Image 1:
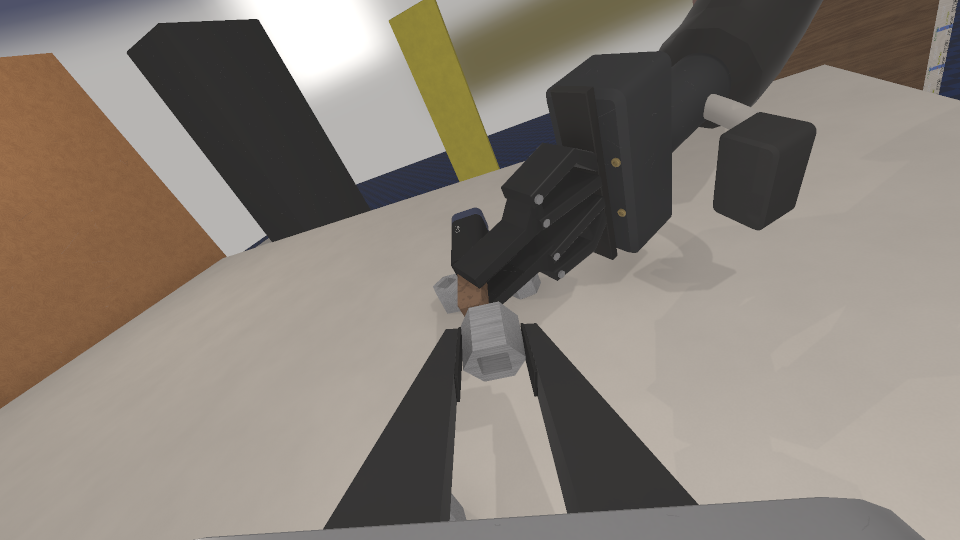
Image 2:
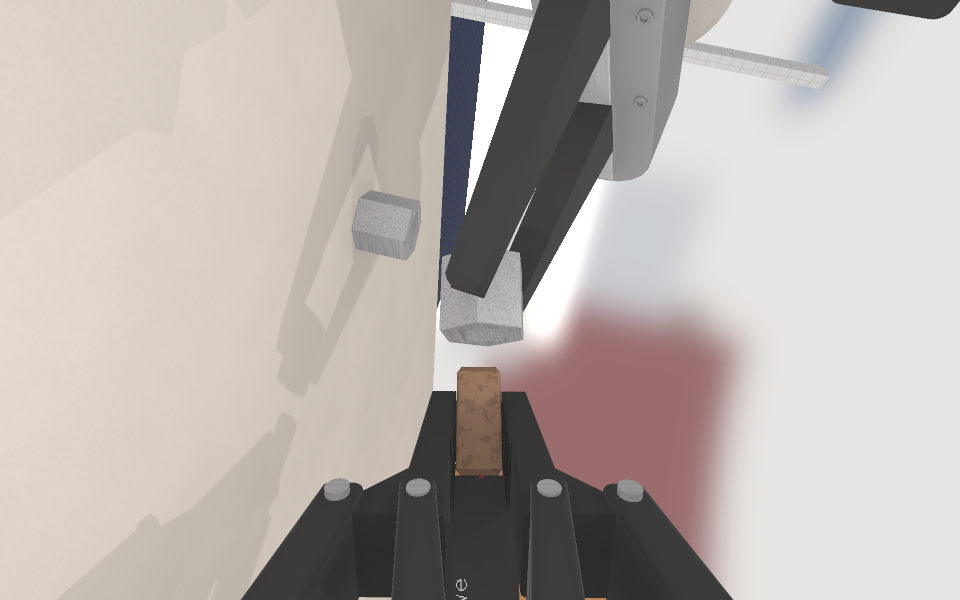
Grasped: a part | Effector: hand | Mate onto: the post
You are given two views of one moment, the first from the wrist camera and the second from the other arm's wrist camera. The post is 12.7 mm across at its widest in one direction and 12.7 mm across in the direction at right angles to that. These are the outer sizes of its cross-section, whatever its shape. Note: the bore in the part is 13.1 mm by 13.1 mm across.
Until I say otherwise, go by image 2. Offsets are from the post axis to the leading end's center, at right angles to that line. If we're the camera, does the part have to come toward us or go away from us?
away from us

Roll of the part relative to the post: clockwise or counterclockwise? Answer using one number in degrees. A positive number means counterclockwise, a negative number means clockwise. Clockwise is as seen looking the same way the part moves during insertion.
-9

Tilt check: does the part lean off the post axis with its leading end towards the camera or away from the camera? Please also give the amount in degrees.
away, 3°

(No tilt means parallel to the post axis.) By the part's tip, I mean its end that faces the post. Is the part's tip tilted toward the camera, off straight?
No.

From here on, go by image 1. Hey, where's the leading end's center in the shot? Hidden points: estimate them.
[488, 320]

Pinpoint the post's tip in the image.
[473, 312]

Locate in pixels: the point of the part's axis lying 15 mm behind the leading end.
[492, 347]

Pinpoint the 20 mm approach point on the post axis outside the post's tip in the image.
[475, 346]

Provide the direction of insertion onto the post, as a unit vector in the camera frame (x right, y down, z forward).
[-0.04, -0.69, 0.73]

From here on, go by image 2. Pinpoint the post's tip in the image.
[478, 370]

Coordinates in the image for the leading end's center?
[482, 335]

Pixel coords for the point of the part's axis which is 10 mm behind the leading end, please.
[483, 304]

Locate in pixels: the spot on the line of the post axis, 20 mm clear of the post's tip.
[478, 310]

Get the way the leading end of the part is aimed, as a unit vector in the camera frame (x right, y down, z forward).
[-0.01, 0.95, -0.33]

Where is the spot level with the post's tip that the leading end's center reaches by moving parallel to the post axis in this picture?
[483, 364]

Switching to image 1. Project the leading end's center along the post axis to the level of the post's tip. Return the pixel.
[487, 306]
